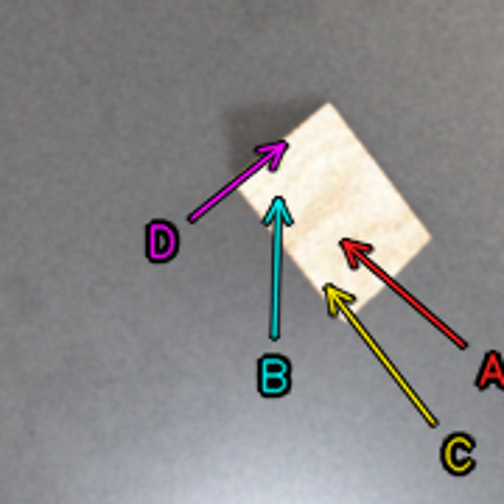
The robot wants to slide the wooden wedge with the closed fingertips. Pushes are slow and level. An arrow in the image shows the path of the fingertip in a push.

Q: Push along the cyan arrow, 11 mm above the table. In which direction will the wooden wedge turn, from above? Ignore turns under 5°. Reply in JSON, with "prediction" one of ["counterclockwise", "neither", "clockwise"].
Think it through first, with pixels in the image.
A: The push goes from [274, 336] to [278, 199].
In the image, it goes mostly up.
The center of mass is at [322, 219].
The push's line passes left of the center of mass.
Pushing up, left of the center of mass, turns it clockwise.
Answer: {"prediction": "clockwise"}
